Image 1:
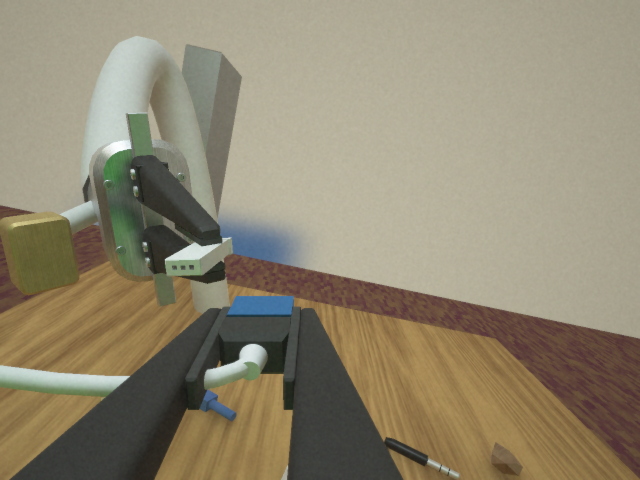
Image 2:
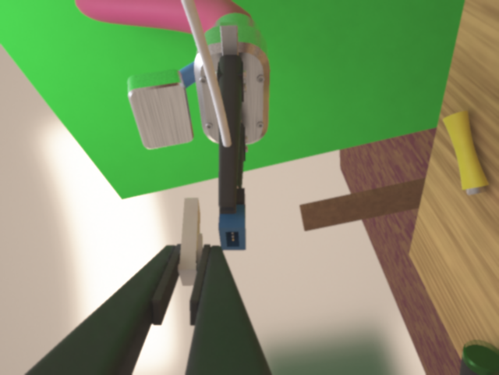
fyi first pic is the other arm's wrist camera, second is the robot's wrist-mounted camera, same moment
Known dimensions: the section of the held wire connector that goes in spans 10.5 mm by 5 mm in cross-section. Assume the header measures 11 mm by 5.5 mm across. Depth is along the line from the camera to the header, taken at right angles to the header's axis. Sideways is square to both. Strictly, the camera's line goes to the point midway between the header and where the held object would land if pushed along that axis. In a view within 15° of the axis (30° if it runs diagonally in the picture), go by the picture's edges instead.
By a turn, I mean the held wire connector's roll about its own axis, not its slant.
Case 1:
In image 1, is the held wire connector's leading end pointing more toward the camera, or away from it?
Toward
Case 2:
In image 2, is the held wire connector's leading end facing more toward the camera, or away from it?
Away
